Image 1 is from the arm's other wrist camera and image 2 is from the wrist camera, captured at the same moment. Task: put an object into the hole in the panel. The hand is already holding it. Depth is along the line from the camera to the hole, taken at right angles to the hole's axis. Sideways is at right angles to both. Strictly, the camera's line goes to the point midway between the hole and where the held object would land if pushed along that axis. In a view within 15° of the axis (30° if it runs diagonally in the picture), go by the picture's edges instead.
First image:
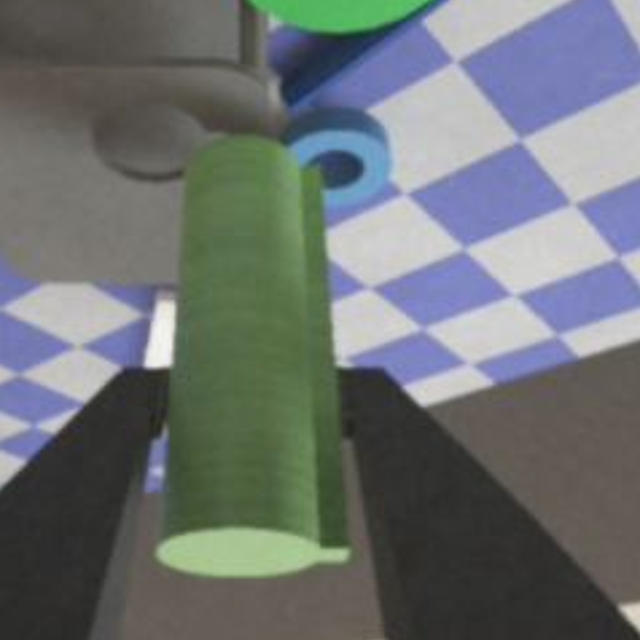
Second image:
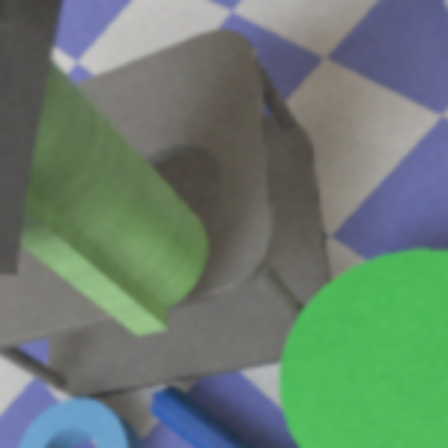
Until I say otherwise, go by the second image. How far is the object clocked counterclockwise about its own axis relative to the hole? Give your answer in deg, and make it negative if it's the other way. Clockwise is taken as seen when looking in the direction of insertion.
0

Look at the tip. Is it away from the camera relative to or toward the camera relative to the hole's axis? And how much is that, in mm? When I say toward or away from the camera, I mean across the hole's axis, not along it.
toward, 19.1 mm
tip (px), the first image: [242, 175]
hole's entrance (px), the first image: [150, 144]
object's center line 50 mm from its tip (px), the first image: [241, 357]
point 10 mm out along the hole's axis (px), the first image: [147, 174]
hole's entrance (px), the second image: [168, 195]
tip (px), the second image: [151, 258]
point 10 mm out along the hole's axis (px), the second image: [150, 175]
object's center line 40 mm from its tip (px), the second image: [60, 173]
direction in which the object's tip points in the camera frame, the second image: [0.54, 0.43, 0.72]
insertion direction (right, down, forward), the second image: [0.54, 0.43, 0.72]
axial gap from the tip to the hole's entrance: 9.9 mm
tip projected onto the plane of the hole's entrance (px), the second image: [169, 276]
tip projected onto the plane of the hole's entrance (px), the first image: [243, 146]
